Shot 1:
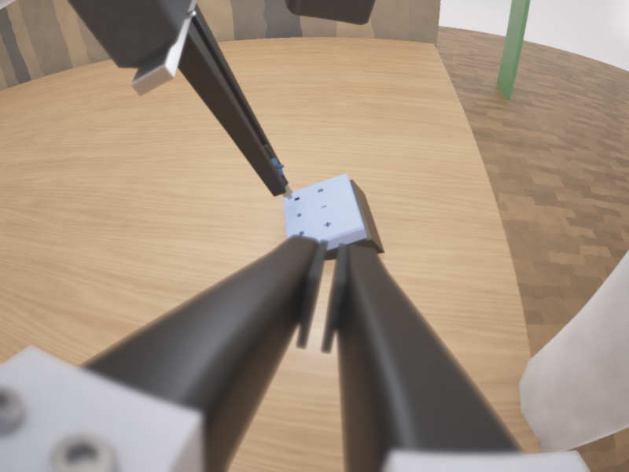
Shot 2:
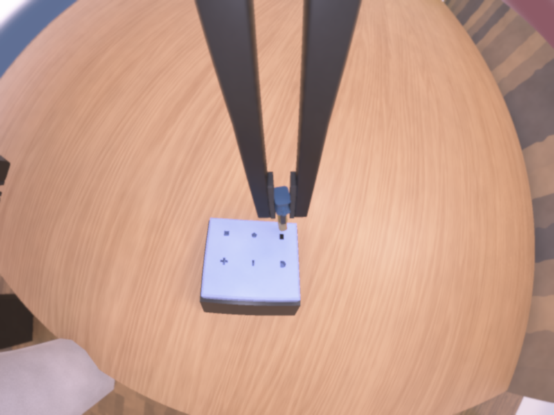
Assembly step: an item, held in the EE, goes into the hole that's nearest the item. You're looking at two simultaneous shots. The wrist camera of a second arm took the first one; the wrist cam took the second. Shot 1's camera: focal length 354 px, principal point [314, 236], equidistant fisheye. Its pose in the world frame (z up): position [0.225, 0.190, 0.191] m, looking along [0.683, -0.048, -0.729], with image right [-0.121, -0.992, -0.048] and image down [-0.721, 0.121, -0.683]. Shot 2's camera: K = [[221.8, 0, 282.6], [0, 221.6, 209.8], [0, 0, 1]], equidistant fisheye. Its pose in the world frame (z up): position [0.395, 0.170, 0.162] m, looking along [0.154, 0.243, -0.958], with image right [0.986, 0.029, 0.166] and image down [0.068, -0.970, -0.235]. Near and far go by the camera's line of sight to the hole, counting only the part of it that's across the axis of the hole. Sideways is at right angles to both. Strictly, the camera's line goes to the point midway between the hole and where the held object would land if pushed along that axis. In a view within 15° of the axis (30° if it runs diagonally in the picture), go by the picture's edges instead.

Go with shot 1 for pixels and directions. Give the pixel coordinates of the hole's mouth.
[297, 198]
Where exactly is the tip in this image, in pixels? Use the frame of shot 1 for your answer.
[290, 197]
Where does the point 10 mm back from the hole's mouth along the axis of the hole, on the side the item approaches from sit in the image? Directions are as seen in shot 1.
[291, 188]
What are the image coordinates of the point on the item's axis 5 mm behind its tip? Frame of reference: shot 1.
[287, 193]
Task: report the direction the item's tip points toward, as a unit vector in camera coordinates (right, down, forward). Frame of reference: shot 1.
[0.30, 0.49, 0.82]
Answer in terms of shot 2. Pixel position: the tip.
[282, 228]
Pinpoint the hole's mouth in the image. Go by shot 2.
[281, 236]
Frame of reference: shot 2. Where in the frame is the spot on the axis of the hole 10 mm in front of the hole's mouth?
[284, 229]
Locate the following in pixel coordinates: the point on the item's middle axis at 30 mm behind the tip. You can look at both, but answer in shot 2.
[281, 203]
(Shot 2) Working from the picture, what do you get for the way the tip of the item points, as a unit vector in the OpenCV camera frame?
[0.01, 0.50, 0.87]
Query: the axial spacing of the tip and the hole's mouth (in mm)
2.9 mm
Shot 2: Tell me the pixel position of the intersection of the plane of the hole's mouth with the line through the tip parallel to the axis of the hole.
[281, 230]
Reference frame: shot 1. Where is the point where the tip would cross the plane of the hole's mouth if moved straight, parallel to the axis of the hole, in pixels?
[291, 200]
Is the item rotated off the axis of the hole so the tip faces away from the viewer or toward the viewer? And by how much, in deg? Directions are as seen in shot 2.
away, 4°
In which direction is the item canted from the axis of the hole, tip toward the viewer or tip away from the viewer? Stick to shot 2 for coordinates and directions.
away
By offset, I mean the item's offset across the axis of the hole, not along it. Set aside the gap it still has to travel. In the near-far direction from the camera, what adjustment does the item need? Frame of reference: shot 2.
Move it nearer the camera.
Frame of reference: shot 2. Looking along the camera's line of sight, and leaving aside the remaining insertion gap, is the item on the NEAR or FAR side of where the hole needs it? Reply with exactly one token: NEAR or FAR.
FAR
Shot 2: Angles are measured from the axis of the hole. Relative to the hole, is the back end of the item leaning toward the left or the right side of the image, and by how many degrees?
Toward the left side, 9 degrees
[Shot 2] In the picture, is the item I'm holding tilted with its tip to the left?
No
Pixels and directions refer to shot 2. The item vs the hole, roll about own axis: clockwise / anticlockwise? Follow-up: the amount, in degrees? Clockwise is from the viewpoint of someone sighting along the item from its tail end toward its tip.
Can't tell exactly from this view: somewhere between 29° clockwise and 15° anticlockwise. A closer look or another angle would help.
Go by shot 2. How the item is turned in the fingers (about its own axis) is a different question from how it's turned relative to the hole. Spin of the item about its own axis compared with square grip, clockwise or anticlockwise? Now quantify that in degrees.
Hard to tell from this view: probably between 16° clockwise and 27° anticlockwise. A closer look or another angle would help.
